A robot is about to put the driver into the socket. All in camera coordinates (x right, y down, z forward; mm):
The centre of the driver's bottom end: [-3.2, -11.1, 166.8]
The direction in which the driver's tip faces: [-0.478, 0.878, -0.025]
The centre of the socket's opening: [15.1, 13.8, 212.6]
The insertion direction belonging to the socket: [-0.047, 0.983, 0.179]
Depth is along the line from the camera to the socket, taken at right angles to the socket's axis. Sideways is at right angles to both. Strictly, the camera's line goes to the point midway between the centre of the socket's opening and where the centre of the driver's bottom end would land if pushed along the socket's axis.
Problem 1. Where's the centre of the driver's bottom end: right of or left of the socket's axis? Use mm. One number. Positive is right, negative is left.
-18.2
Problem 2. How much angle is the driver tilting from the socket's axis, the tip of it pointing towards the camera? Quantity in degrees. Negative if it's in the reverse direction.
13
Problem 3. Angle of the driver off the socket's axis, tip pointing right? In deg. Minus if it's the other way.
-25
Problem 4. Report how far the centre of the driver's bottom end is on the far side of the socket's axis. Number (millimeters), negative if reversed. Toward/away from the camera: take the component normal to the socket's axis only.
-41.3
